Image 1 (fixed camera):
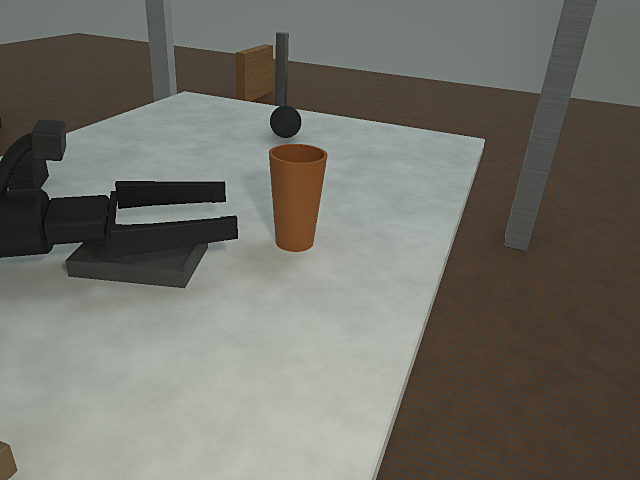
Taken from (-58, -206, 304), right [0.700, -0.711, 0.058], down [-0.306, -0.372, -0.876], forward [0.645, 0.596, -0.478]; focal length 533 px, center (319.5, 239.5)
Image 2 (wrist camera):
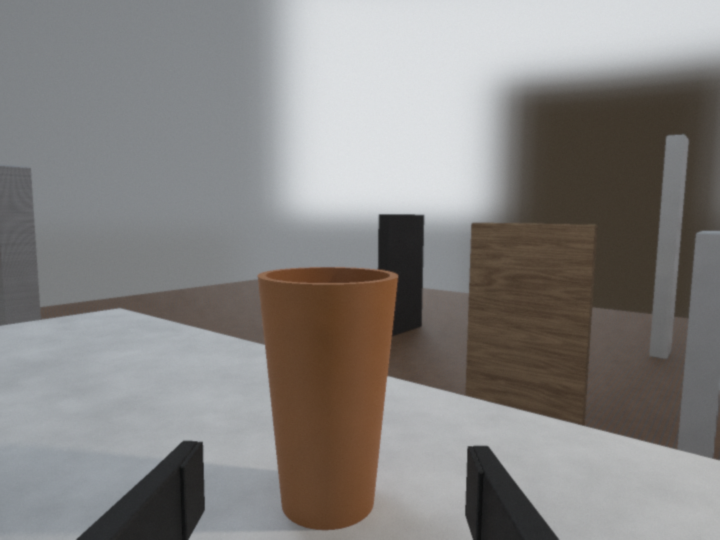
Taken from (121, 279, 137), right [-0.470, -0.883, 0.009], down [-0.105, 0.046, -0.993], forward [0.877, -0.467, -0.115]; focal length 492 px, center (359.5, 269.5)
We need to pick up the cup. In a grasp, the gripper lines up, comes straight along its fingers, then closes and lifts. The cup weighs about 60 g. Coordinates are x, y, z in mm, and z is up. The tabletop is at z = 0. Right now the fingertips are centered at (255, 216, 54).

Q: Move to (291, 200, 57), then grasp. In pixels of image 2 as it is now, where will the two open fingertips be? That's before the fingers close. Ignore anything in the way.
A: (228, 416) and (438, 420)

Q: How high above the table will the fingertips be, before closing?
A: 57 mm

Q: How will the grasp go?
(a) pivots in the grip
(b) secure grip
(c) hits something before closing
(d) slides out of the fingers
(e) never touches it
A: e
